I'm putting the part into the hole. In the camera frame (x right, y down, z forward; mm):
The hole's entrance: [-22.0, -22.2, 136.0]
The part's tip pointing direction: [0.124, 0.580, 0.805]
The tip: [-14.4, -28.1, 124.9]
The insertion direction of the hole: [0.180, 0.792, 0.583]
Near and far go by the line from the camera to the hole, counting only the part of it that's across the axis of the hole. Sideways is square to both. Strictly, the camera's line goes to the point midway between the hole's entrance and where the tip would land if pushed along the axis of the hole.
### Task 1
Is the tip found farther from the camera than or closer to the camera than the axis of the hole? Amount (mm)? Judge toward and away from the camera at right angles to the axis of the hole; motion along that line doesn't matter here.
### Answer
Closer, 7.5 mm
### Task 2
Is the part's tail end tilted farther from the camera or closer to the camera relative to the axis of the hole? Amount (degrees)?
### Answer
Closer, 18°
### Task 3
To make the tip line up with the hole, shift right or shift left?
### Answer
Left
